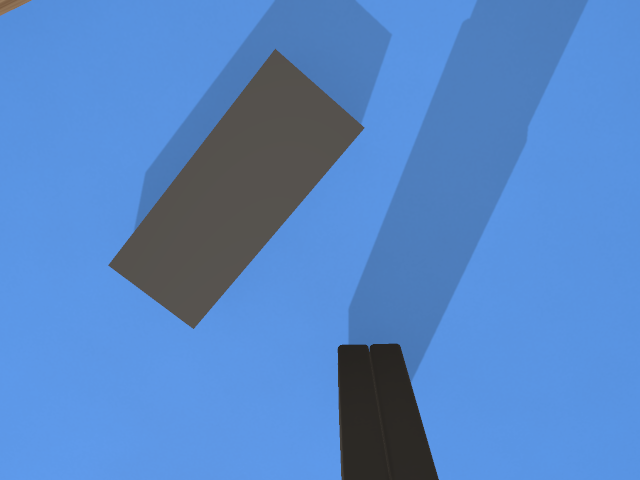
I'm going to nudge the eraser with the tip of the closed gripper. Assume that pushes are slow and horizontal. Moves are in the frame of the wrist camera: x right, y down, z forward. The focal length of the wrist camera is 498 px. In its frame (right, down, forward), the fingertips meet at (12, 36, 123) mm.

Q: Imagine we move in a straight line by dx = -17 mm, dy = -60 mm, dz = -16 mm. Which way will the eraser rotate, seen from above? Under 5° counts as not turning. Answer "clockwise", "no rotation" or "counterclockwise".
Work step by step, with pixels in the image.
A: The push goes from (369, 386) to (298, 130).
In the image, it goes mostly up.
The center of mass is at (236, 194).
The push's line passes right of the center of mass.
Pushing up, right of the center of mass, turns it counterclockwise.
Answer: counterclockwise

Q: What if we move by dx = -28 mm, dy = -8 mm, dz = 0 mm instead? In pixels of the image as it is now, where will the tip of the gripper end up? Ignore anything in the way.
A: (255, 355)

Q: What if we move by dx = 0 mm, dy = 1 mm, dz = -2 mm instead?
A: (369, 393)
